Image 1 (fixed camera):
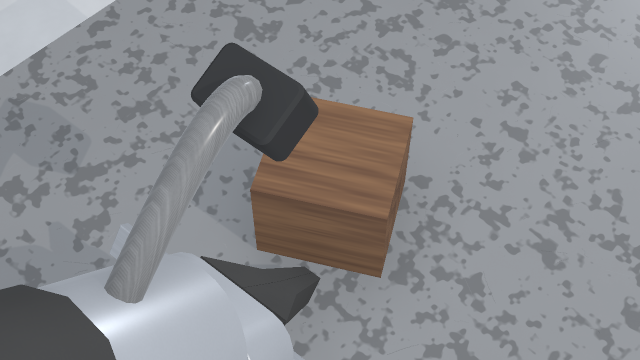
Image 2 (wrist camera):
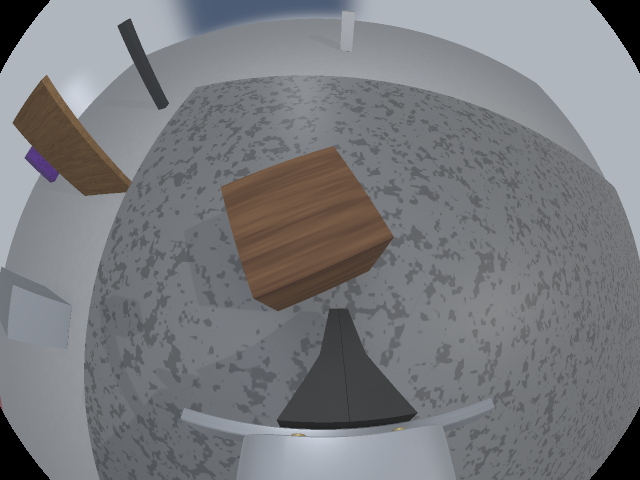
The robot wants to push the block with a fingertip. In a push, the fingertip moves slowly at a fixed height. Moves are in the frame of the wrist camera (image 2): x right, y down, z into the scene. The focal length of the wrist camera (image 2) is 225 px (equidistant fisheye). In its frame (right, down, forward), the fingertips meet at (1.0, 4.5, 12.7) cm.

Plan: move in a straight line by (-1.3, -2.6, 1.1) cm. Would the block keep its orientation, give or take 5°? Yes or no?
Yes
